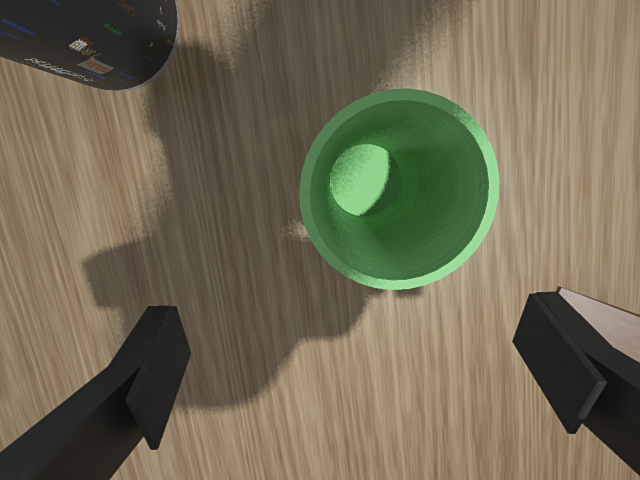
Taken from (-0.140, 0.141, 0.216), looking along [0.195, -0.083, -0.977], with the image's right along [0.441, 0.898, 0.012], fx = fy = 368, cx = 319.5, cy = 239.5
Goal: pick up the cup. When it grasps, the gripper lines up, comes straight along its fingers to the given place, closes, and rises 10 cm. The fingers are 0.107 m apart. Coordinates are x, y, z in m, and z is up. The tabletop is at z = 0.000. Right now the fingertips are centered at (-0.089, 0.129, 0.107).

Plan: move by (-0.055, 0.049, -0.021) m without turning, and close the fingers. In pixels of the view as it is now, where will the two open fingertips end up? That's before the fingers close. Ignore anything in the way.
(250, 104) and (568, 93)

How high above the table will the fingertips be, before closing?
0.086 m

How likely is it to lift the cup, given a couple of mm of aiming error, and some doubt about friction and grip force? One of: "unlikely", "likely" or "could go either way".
could go either way
